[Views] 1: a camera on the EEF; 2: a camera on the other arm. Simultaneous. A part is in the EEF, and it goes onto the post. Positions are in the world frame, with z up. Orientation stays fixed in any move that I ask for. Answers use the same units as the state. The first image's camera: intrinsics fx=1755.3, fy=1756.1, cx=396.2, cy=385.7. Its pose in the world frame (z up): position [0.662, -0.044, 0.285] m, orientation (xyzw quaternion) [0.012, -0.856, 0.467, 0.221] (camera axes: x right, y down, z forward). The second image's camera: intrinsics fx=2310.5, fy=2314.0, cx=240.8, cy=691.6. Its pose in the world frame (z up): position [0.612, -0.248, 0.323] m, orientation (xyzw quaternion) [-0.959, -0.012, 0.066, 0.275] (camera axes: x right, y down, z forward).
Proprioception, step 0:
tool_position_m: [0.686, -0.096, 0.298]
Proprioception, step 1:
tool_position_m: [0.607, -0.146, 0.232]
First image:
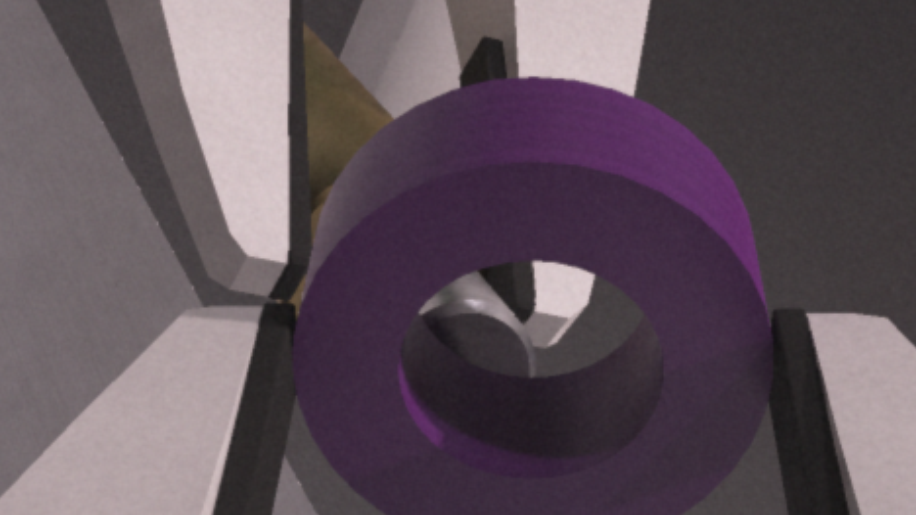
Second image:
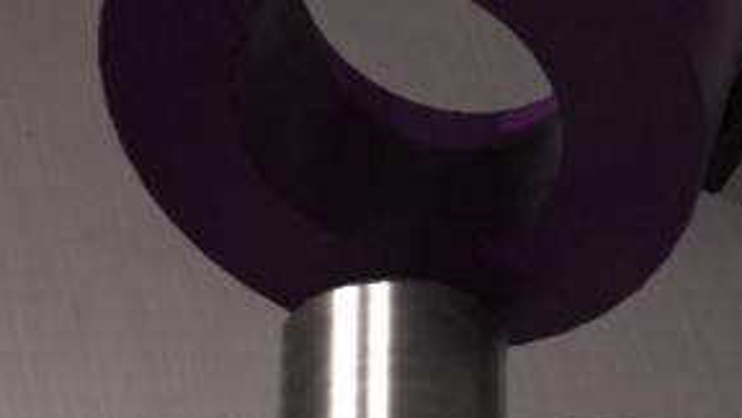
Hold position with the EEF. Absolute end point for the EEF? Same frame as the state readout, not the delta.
[0.607, -0.146, 0.232]
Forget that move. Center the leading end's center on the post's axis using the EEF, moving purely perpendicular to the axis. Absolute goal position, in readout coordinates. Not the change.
[0.606, -0.144, 0.221]
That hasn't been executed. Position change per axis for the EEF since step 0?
[-0.079, -0.050, -0.066]
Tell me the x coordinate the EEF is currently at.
0.607 m
